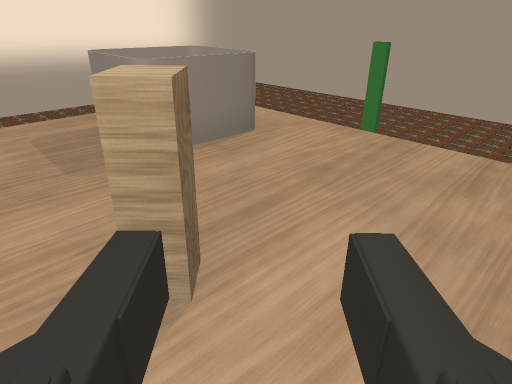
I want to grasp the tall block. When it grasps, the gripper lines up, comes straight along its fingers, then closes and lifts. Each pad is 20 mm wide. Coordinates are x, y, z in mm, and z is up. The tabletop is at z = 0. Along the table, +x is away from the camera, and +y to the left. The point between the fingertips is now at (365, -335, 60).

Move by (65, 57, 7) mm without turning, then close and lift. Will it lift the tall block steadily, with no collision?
No

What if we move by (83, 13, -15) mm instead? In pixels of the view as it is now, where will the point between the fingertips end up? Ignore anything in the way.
(226, 182)

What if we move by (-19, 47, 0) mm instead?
(9, 326)

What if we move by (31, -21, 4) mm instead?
(321, 196)

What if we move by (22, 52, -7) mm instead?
(83, 239)

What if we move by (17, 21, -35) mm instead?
(189, 321)

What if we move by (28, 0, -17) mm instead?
(254, 256)

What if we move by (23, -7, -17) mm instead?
(277, 266)

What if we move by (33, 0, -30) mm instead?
(254, 278)
